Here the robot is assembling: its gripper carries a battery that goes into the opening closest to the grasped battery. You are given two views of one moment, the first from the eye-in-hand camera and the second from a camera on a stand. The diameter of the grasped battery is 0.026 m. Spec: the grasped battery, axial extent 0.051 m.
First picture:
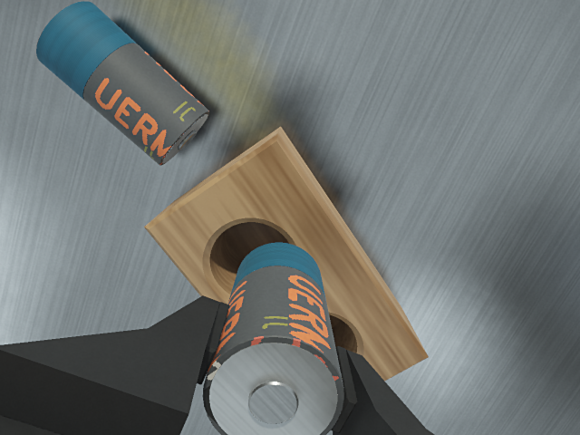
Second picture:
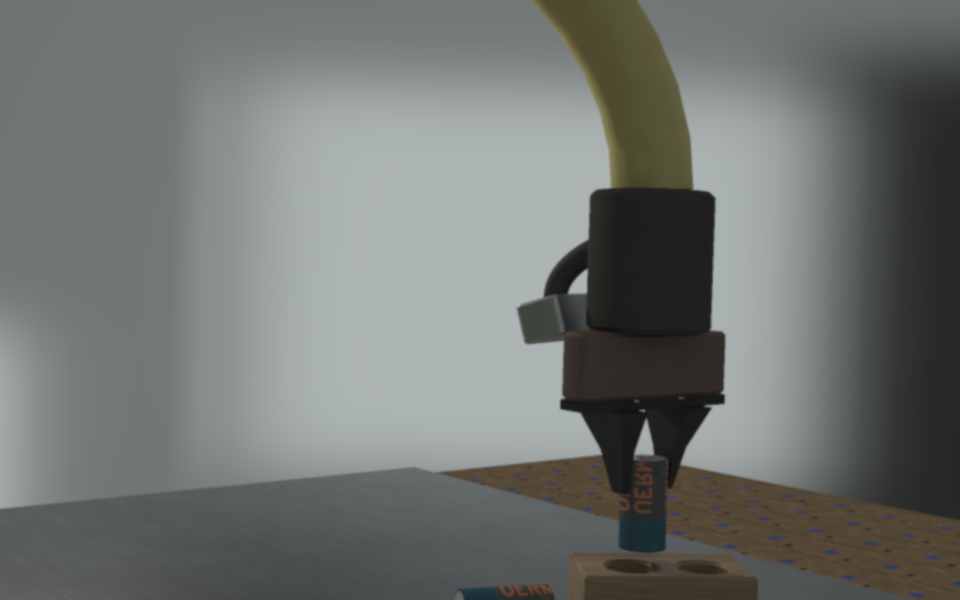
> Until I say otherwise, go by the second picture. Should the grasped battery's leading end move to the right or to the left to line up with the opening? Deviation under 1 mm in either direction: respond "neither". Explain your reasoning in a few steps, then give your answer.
Tip at [642, 547], opening at [631, 566]
Gap along the axis ≈ 8.6 mm
Pushed straight in, it lands at [641, 563]
Its miss has a component of 9.7 px to the right
Scale that way ≈ 1.84 px/mm
Offset = 9.7 / 1.84 = 5.3 mm
=> left
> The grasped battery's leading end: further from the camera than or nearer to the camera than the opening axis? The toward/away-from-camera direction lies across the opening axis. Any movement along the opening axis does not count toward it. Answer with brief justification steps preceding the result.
The second picture: tip at [642, 547], opening at [631, 566]
The first picture: tip at [278, 282], opening at [251, 264]
Let g be the gap along the axis, d the offset away from the second picture's camera, and s the offset to the right in the second picture
s ≈ 5.3 mm
In the second picture it looks 10.2 mm out along the axis: 0.97 g + 0.24 d = 10.2
In the first picture it looks 9.3 mm across the axis (right is positive): 0.81 d + 0.58 s = 9.3
Solving: g = 8.6 mm, d = 7.7 mm
=> further
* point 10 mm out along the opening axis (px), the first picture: [248, 278]
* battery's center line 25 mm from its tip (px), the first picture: [276, 326]
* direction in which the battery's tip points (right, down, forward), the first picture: [-0.01, -0.27, 0.96]
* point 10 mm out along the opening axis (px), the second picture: [632, 547]
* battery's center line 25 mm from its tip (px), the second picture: [643, 502]
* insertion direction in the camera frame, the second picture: [-0.03, 1.00, 0.03]
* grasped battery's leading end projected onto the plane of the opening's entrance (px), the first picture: [279, 270]
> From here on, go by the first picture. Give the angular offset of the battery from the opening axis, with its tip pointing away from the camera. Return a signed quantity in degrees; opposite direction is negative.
1
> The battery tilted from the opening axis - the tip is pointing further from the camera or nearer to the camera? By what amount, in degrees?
1° further
